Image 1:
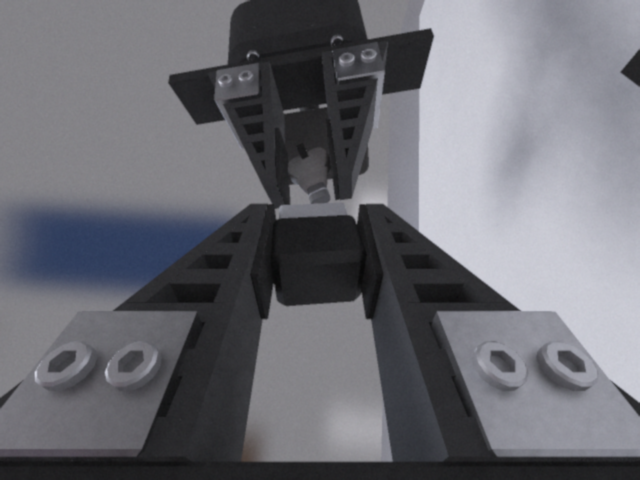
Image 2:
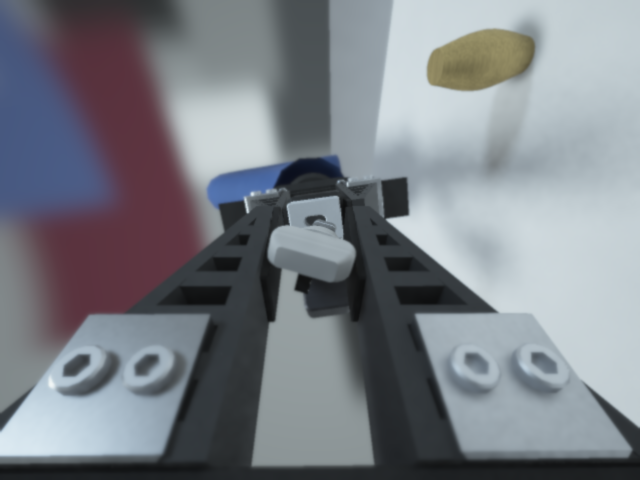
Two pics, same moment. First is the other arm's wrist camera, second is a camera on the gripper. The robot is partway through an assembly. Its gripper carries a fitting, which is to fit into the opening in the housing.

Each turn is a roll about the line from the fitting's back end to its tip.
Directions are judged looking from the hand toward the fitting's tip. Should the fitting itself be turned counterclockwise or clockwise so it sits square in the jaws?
Counterclockwise
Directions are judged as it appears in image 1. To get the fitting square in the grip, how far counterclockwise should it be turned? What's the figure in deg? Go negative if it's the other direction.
-14
